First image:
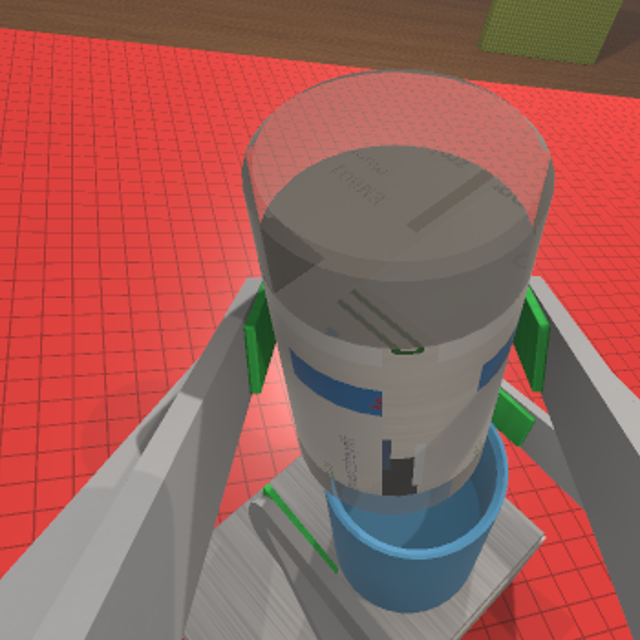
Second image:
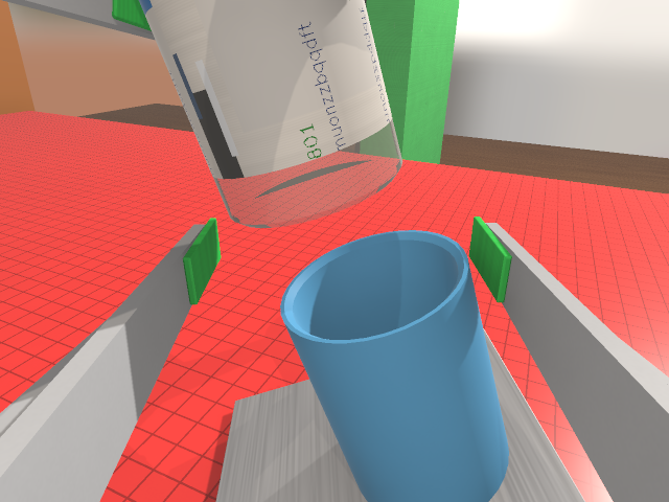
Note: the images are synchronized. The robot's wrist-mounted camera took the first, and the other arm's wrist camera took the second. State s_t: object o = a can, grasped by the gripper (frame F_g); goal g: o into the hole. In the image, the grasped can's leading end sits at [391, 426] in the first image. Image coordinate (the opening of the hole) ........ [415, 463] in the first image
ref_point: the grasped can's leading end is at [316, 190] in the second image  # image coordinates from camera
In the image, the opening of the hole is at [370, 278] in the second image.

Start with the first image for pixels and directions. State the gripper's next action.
Tilt the can's tail end 2° toward the camera, pivoting on its leading end. Shift the can 7.8 mm right and 2.4 mm away from the camera. Then slide it straight in.
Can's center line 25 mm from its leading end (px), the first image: [392, 379]
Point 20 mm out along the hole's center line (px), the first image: [418, 436]
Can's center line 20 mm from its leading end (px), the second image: [294, 122]
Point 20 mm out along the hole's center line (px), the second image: [351, 220]
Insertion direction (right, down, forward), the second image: [0.30, 0.85, 0.43]
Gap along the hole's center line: 30.4 mm
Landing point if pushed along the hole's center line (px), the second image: [347, 277]
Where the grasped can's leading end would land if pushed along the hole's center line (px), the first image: [389, 468]
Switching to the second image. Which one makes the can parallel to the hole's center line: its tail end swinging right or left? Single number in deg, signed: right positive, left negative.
-1
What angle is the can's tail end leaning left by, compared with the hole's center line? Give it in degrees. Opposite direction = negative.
-1
